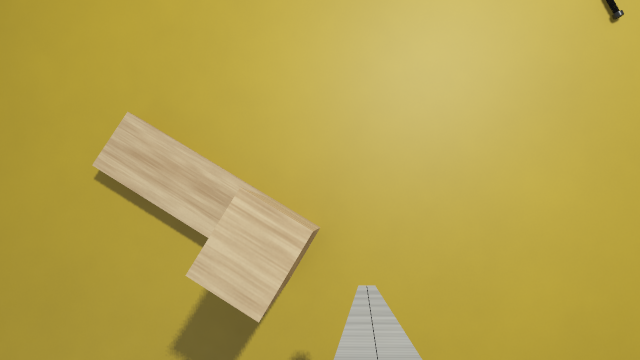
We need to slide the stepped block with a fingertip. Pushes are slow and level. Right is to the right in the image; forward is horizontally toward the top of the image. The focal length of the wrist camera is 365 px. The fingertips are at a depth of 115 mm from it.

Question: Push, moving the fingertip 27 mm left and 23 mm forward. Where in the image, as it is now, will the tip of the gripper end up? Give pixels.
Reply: [282, 228]

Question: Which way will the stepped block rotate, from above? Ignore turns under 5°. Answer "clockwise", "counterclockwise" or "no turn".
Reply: counterclockwise

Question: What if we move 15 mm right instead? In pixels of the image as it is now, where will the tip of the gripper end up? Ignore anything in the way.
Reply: [412, 301]

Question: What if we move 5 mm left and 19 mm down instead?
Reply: [348, 289]
